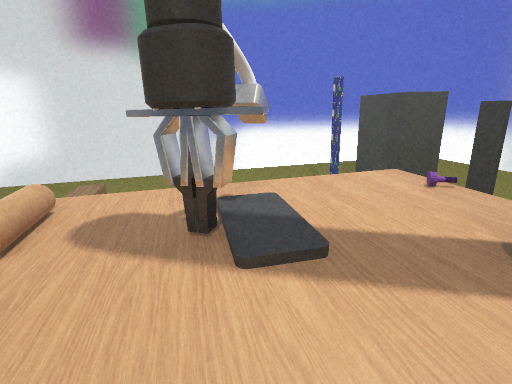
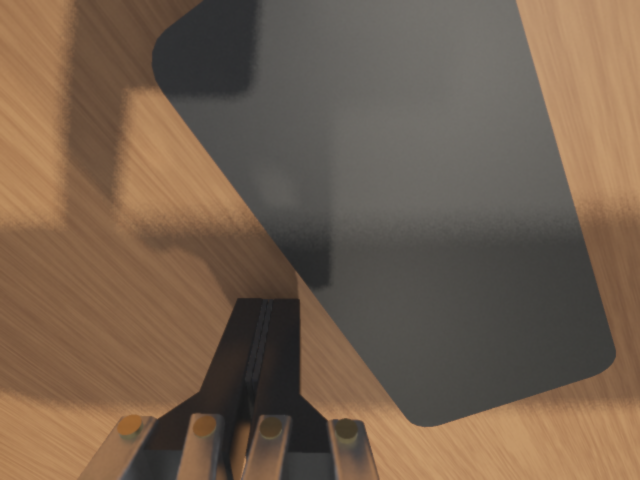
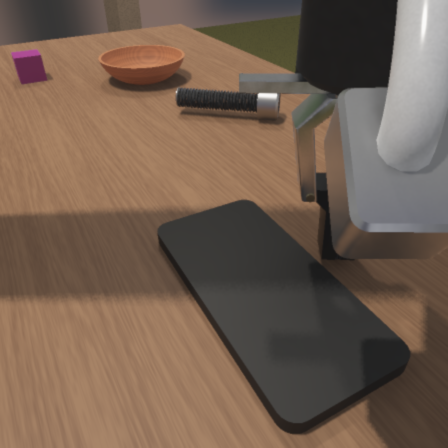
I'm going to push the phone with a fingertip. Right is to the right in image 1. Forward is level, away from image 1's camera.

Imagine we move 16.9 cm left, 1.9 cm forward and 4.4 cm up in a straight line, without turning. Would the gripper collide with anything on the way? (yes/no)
no
